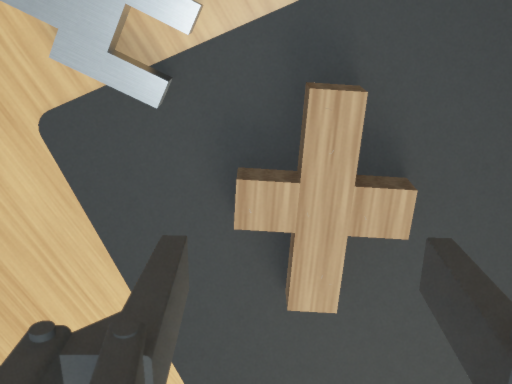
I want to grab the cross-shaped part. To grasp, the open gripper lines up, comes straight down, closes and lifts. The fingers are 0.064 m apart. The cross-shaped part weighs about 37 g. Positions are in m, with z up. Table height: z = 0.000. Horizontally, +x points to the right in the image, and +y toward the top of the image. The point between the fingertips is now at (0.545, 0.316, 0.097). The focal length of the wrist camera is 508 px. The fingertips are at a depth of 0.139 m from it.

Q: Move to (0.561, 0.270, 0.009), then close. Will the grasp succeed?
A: Yes.

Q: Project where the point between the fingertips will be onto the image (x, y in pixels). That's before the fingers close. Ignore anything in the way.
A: (320, 260)

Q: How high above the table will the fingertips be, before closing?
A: 0.009 m
